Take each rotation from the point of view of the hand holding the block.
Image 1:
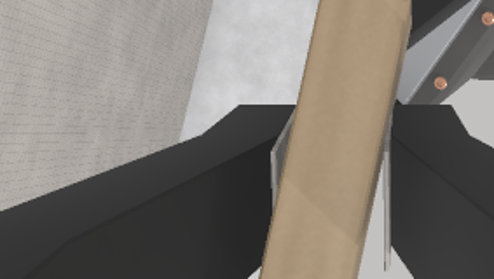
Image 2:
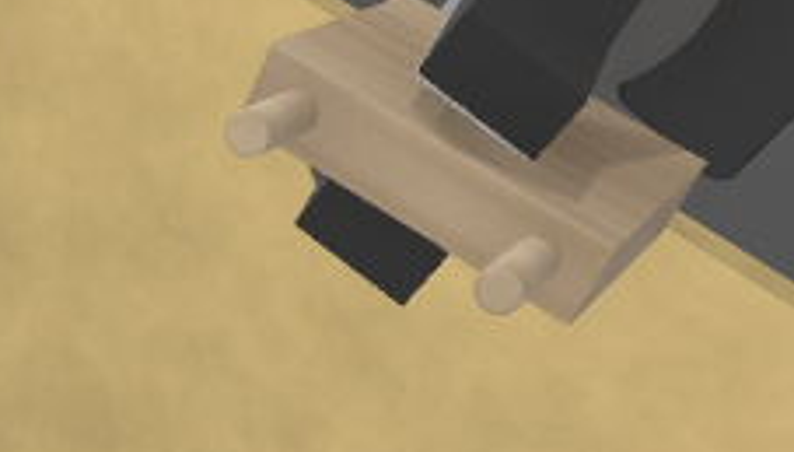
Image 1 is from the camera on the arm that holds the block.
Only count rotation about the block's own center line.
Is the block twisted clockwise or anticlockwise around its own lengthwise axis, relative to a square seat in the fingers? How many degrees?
Clockwise, 12.0 degrees
